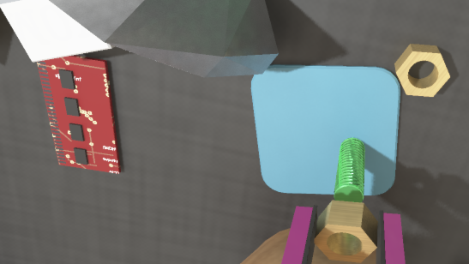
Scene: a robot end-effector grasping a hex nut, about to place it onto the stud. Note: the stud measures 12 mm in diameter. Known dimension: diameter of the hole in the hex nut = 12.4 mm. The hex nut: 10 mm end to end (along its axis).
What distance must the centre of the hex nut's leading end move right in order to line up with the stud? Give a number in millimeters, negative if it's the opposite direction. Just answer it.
-0.6
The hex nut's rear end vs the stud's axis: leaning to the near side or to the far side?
far side
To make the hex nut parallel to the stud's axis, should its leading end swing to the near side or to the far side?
far side
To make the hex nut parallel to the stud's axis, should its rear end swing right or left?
right
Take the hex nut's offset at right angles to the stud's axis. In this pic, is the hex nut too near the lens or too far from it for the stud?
Too far
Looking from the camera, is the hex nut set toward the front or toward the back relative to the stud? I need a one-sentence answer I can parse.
It is set toward the back.
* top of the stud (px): x=348, y=197
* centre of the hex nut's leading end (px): x=348, y=219
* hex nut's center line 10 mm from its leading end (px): x=344, y=243
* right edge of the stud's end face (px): x=363, y=198
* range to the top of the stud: 14.6 cm
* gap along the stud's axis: 10.2 mm
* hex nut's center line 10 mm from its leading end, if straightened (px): x=346, y=241
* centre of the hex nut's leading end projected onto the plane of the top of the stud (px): x=350, y=199
